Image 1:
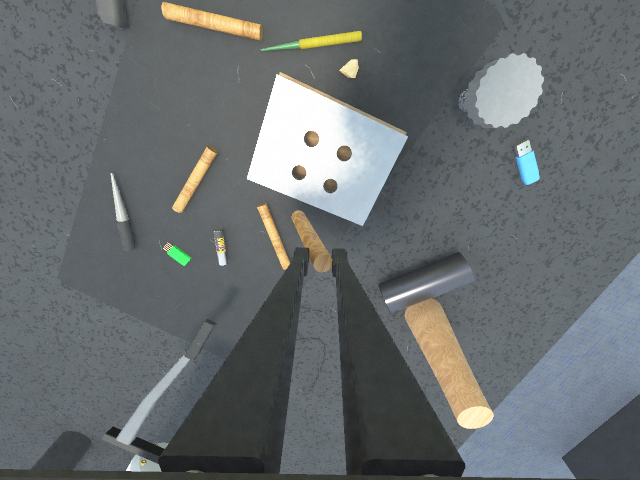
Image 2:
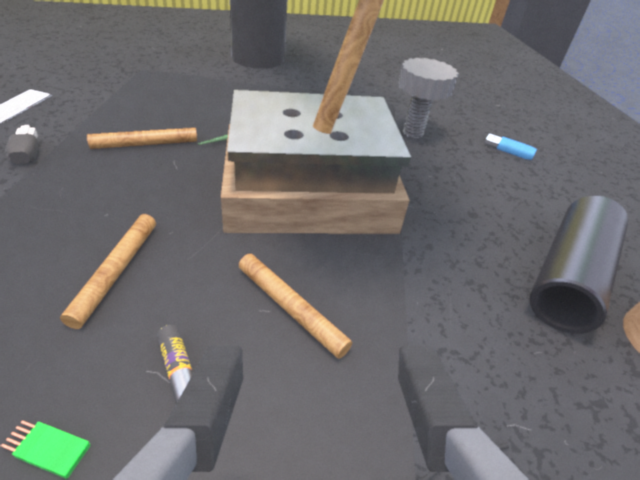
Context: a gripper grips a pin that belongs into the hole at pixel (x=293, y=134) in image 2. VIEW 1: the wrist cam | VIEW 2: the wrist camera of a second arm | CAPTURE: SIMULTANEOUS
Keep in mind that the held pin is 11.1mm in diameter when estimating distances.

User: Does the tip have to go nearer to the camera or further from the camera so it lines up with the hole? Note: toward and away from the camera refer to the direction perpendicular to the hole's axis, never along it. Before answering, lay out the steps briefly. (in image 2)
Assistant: Tip at (322, 128), hole at (293, 134)
Gap along the axis ≈ 20.8 mm
Pushed straight in, it lands at (318, 161)
Its miss has a component of 24.1 px nearer to the camera
Scale that way ≈ 0.86 px/mm
Offset = 24.1 / 0.86 = 28.0 mm
Answer: further
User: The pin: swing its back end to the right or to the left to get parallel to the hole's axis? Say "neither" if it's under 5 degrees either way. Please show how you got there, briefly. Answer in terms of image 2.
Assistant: Tip at (322, 128)
50 mm back along its center line: (357, 36)
If it were straight, that would be at (332, 34)
The difference has a component of 26.1 px to the right
At about 2.07 px/mm, that's 26.1 / 2.07 = 12.6 mm
Its back end leans asin(12.6 / 50) = 15° that way, so its tip points to the left
Answer: left
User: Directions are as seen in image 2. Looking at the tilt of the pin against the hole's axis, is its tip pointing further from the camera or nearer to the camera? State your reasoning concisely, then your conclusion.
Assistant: If it were straight, the pin would be seen about 62° from end-on
It's seen about 70° from end-on
Its back end leans 70 - 62 = 8° further from the camera, so its tip points nearer to the camera
Answer: nearer
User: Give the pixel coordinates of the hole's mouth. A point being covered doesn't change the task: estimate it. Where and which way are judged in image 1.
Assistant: (299, 172)
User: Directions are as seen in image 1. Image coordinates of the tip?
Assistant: (298, 216)
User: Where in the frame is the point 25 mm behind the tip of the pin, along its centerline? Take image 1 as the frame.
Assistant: (304, 227)
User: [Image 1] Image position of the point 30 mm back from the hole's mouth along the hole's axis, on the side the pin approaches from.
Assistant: (294, 179)
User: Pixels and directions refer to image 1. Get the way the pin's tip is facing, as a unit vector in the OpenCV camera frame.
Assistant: [-0.26, -0.40, 0.88]
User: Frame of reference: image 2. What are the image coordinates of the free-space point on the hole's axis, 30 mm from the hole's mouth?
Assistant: (296, 88)
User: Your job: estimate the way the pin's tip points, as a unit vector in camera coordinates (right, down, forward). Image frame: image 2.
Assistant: [-0.34, 0.78, 0.53]
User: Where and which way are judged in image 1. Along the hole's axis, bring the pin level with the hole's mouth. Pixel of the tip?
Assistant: (301, 209)
